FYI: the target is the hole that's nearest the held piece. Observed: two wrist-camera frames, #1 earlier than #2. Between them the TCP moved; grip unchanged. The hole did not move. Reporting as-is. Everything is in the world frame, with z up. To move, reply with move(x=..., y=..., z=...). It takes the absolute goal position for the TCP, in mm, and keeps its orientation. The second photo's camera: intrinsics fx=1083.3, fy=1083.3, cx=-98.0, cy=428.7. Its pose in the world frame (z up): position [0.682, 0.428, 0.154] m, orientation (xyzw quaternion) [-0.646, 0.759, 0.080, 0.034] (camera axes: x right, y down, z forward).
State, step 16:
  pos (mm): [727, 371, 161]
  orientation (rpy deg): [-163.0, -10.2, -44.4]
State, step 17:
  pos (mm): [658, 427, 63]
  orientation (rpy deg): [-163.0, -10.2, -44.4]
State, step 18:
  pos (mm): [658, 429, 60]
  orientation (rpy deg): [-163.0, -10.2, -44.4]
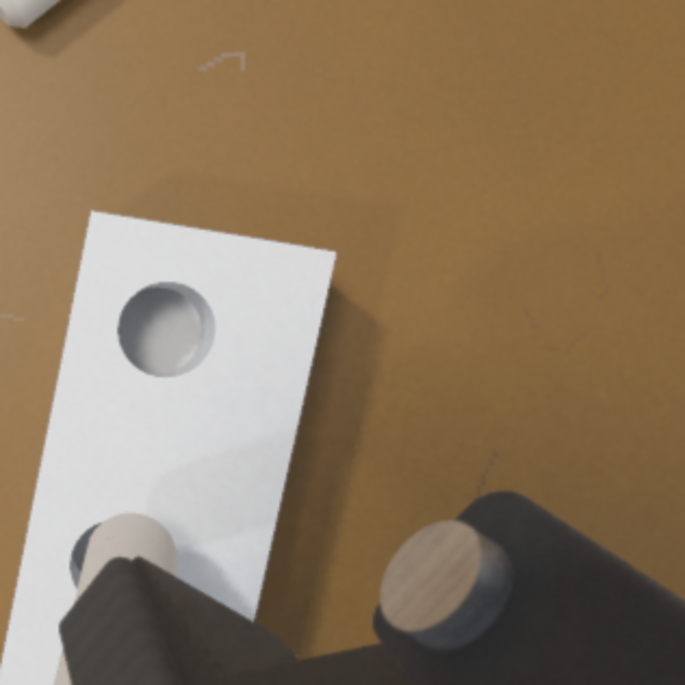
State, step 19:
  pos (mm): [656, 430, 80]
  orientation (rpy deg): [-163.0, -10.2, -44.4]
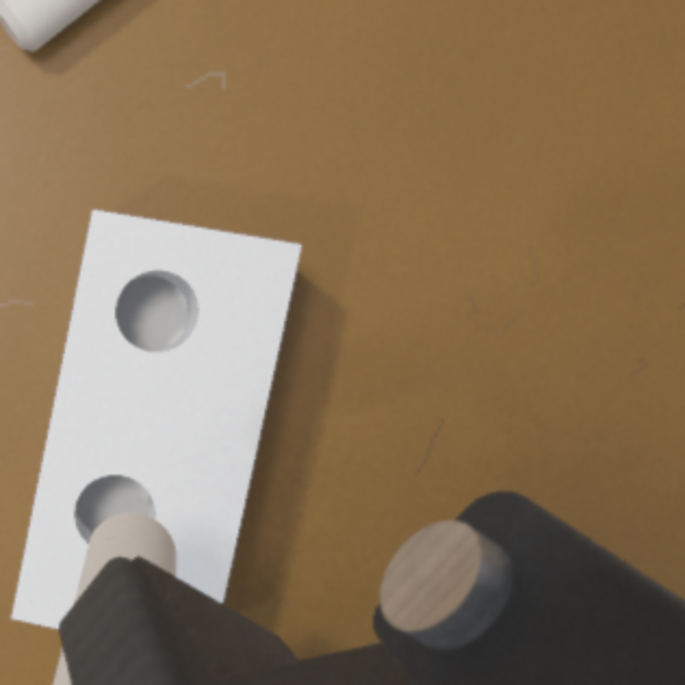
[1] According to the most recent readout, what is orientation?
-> [-163.0, -10.2, -44.4]
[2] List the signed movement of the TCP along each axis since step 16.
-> [-71, 59, -81]
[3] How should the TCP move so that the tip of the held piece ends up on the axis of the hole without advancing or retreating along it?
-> move(x=655, y=431, z=80)
